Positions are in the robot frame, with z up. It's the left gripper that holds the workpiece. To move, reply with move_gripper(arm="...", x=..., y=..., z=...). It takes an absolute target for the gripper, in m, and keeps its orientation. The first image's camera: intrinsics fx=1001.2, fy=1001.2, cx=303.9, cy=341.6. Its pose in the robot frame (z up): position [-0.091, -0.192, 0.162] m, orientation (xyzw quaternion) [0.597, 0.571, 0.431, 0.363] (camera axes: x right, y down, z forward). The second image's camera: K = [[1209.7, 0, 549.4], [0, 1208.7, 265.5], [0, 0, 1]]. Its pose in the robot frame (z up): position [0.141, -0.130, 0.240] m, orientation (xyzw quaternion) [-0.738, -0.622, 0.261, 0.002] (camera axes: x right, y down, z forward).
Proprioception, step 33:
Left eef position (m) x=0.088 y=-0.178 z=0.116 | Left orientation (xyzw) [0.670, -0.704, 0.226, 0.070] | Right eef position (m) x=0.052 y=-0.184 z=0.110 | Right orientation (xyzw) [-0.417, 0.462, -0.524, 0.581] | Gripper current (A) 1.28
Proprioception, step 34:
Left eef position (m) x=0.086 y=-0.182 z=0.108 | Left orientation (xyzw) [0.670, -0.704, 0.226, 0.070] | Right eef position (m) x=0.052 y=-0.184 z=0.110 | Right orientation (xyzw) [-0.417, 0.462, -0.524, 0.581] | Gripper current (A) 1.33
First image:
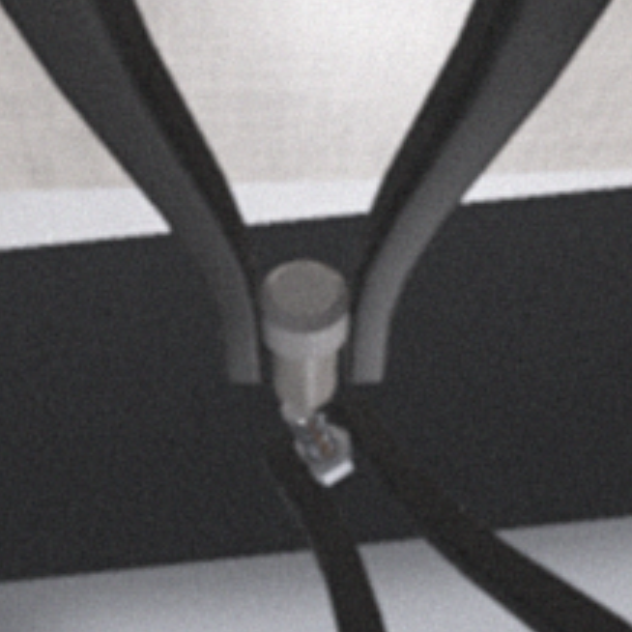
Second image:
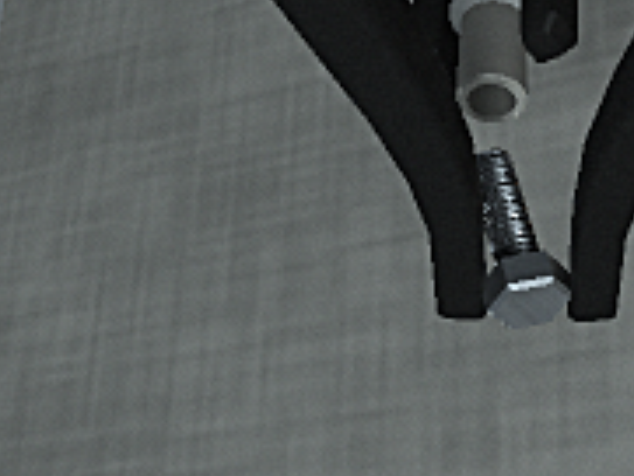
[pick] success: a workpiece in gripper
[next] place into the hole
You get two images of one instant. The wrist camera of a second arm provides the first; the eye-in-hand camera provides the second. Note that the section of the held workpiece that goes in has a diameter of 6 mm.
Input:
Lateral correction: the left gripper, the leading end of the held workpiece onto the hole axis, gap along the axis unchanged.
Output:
move_gripper(arm="left", x=0.086, y=-0.181, z=0.109)

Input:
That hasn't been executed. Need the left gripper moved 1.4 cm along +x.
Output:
move_gripper(arm="left", x=0.100, y=-0.182, z=0.108)
